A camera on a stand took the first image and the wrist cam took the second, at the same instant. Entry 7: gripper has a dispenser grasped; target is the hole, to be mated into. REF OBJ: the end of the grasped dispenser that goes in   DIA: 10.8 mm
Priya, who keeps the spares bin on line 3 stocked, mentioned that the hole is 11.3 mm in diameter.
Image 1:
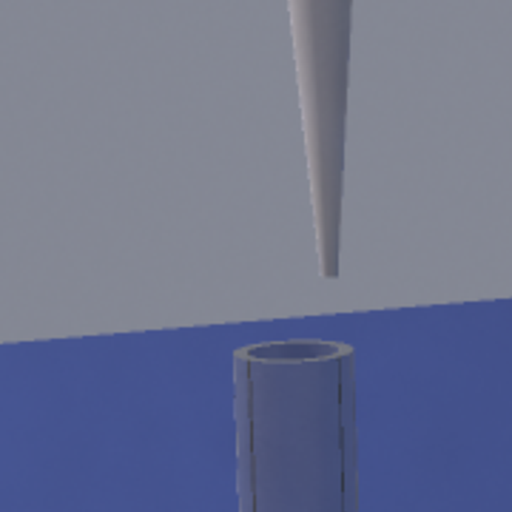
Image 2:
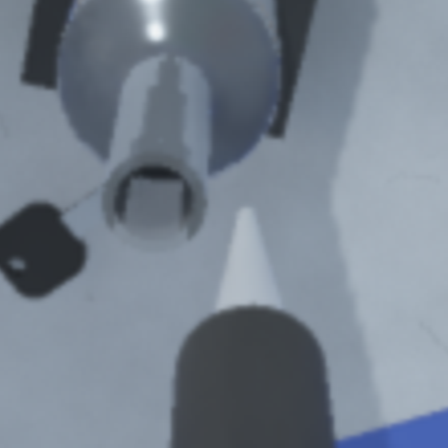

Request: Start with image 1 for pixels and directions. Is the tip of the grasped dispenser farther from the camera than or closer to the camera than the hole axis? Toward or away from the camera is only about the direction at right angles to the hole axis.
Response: farther
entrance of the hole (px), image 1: (293, 351)
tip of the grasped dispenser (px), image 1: (329, 276)
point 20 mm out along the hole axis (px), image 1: (287, 188)
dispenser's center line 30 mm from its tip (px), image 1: (321, 39)
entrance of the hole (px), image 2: (154, 203)
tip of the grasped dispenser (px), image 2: (246, 214)
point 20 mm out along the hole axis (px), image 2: (148, 253)
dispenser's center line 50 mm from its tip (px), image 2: (250, 365)
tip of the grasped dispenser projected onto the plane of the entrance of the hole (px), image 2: (246, 197)
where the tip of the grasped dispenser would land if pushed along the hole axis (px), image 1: (331, 332)
